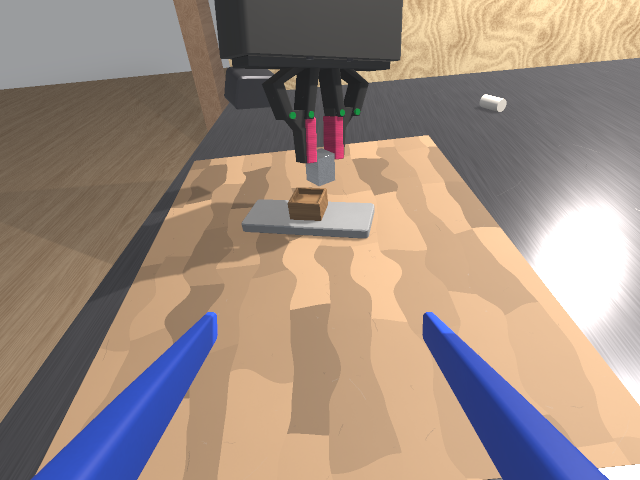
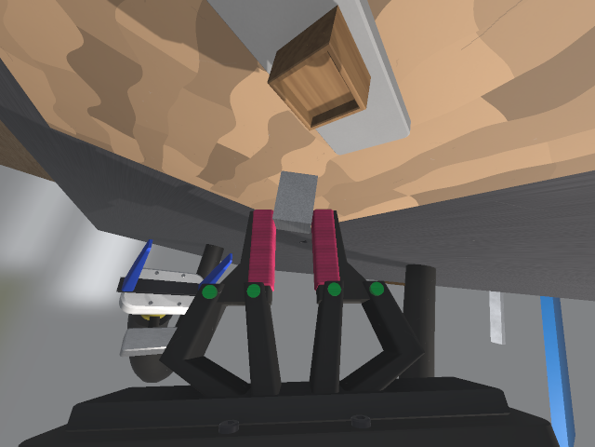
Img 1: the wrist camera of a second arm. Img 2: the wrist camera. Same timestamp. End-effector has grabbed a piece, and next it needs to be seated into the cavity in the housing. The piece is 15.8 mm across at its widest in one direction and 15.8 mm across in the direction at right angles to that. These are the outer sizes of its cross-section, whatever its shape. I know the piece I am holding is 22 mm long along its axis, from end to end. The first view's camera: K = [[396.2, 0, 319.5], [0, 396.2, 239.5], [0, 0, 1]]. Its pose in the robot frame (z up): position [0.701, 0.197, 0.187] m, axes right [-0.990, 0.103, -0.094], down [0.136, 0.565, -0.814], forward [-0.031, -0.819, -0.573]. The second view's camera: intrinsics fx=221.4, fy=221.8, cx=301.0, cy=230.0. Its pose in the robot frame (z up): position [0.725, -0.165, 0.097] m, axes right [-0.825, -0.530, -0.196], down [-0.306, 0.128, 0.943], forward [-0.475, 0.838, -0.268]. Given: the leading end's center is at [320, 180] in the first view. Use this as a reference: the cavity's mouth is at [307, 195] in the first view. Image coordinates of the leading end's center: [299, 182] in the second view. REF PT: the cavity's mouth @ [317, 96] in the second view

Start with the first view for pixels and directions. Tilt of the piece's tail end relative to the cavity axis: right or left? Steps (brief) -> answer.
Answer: Leading end at [320, 180]
20 mm back along its center line: [319, 155]
If it were straight, that would be at [318, 156]
The difference has a component of 1.3 px right
At about 1.34 px/mm, that's 1.3 / 1.34 = 1.0 mm
Its tail end leans asin(1.0 / 20) = 3° that way, so its leading end points left
=> right
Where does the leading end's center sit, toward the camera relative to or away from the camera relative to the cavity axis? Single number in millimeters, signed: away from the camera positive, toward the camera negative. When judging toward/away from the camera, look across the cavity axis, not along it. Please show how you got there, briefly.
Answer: The first view: leading end at [320, 180], cavity at [307, 195]
The second view: leading end at [299, 182], cavity at [317, 96]
Let g be the gap along the axis, d the offset away from the first view's camera, and s the offset to the right in the first view
s ≈ 12.3 mm
In the first view it looks 10.3 mm out along the axis: 0.88 g + 0.47 d - 0.01 s = 10.3
In the second view it looks 34.2 mm out along the axis: 0.69 g - 0.64 d + 0.34 s = 34.2
Solving: g = 23.4 mm, d = -21.7 mm
=> -21.7
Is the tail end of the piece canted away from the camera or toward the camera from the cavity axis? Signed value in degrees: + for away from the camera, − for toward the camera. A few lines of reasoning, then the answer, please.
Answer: Leading end at [320, 180]
20 mm back along its center line: [319, 155]
If it were straight, that would be at [318, 156]
The difference has a component of 0.3 px away from the camera
At about 0.54 px/mm, that's 0.3 / 0.54 = 0.6 mm
Its tail end leans asin(0.6 / 20) = 2° that way, so its leading end points toward the camera
=> 2
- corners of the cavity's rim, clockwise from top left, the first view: [298, 188], [323, 189], [317, 202], [290, 201]
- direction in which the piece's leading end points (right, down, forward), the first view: [0.05, 0.83, 0.55]
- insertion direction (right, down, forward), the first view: [0.09, 0.81, 0.57]
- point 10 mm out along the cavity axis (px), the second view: [312, 118]
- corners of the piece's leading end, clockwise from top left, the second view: [281, 170], [318, 175], [315, 191], [283, 187]
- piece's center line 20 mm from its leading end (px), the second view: [292, 223]
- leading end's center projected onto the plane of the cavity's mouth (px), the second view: [309, 139]
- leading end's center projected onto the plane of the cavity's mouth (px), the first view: [323, 206]
